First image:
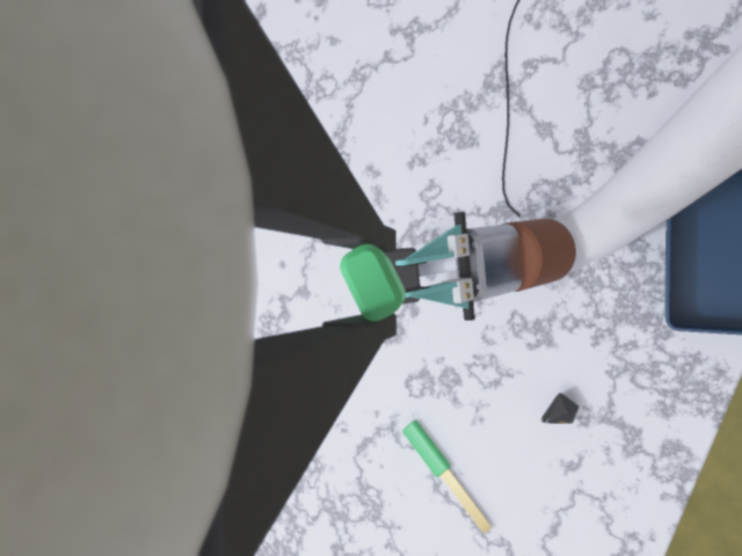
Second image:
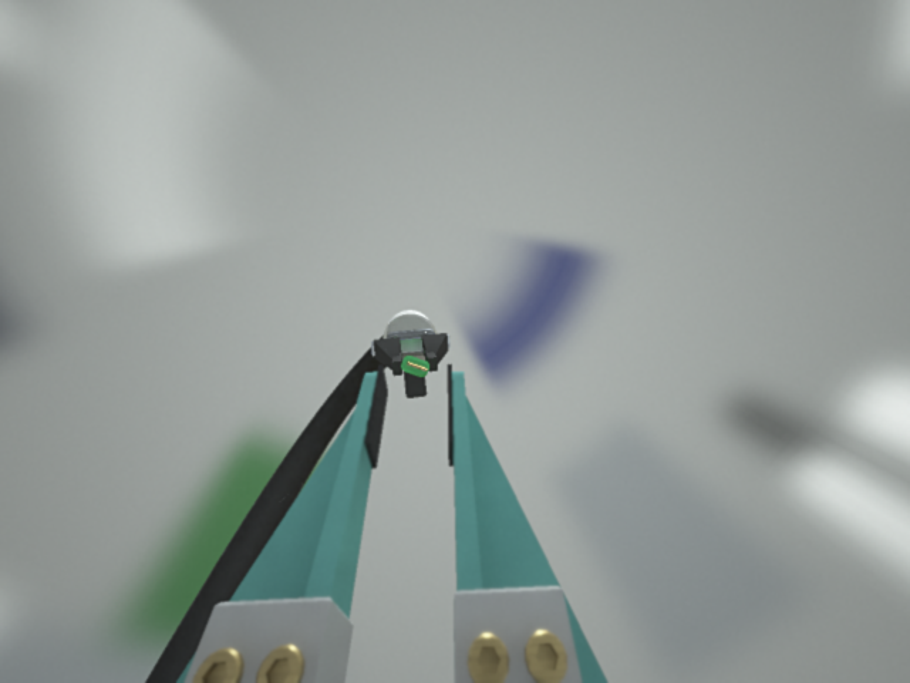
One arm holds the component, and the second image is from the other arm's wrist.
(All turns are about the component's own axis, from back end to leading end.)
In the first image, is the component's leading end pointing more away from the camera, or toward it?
Away

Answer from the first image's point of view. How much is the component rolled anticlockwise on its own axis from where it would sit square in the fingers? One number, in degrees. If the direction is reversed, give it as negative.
26
